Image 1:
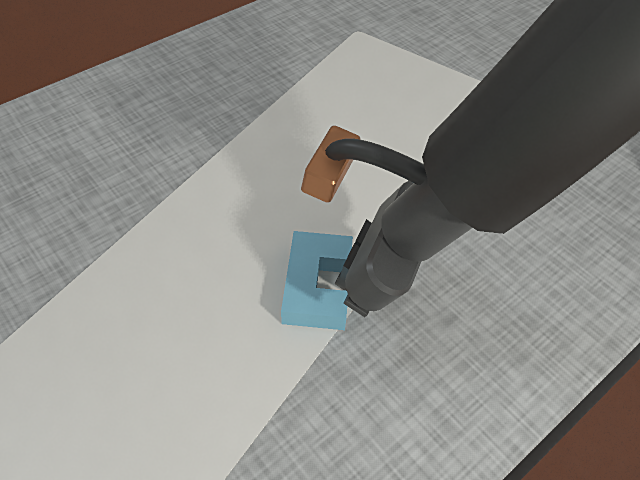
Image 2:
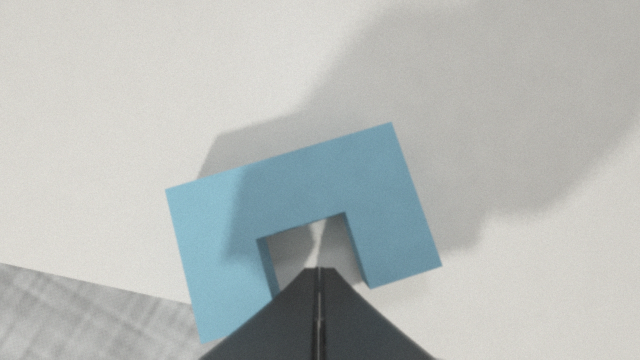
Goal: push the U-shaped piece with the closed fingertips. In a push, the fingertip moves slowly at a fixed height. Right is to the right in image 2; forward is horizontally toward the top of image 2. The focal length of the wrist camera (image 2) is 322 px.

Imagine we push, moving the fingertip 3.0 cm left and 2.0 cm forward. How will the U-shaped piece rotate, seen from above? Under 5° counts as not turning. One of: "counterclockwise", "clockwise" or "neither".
clockwise

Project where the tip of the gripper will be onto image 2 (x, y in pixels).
(244, 233)

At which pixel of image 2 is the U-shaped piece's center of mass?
(300, 219)

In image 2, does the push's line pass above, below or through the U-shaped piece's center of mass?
Below it
